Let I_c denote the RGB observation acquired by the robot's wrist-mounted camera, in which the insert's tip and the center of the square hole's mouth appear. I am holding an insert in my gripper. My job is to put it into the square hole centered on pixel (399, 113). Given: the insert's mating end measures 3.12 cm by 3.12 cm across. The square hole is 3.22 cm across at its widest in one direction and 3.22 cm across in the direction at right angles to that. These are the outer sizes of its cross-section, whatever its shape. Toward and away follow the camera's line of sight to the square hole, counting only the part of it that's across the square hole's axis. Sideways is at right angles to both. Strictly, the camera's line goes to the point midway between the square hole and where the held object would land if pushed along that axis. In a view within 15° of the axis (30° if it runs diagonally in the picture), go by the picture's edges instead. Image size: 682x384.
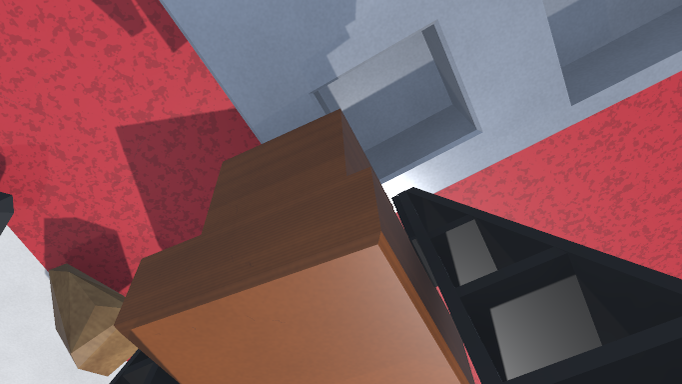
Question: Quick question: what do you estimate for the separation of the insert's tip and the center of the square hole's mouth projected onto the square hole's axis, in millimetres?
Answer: 9 mm
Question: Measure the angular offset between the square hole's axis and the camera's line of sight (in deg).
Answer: 30 degrees
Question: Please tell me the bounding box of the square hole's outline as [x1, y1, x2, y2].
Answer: [313, 25, 478, 187]
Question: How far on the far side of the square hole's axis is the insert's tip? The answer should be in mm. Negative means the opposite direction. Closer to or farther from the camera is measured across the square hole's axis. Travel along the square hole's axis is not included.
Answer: 3
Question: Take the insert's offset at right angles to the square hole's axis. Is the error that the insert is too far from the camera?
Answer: Yes
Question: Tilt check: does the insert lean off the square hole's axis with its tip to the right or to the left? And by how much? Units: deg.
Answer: Right, 8 degrees
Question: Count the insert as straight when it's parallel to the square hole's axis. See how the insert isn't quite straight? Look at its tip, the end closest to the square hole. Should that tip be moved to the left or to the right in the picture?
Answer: Left
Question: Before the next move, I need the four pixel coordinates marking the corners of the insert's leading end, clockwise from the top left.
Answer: [230, 160], [337, 112], [386, 201], [287, 238]
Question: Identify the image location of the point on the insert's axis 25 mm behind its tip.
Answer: [308, 254]
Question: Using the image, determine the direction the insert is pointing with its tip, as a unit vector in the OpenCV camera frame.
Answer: [0.04, -0.57, 0.82]
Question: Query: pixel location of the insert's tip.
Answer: [310, 181]
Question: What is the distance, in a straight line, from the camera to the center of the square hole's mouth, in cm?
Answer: 12.2 cm
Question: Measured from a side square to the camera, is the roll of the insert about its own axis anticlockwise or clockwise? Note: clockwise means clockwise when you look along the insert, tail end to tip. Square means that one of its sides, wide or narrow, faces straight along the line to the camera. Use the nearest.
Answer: Anticlockwise
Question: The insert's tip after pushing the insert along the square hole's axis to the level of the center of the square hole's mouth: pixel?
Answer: [306, 162]
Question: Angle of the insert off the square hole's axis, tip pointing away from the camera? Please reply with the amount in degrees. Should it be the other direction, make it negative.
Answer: -1
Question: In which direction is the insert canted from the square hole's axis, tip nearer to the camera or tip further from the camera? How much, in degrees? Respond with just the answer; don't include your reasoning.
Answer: Nearer, 1 degree
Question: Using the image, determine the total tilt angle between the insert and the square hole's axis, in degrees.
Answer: 8 degrees
